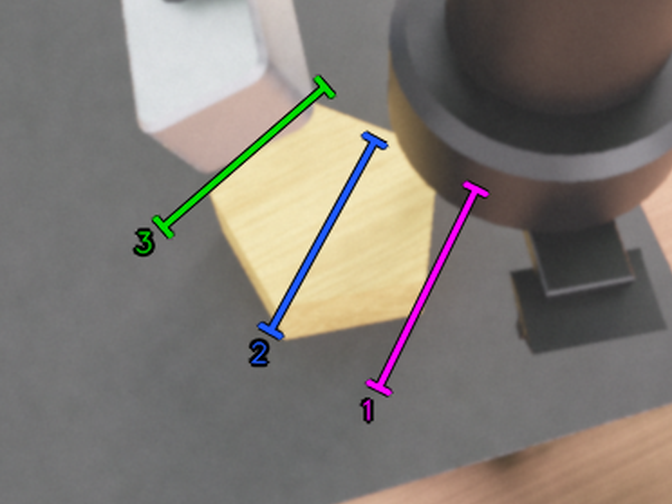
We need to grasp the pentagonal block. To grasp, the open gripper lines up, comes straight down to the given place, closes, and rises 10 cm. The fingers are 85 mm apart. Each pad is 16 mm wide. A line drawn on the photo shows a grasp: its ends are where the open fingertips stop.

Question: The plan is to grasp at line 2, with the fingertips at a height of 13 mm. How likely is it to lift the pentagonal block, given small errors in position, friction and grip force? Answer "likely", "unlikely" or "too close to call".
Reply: likely
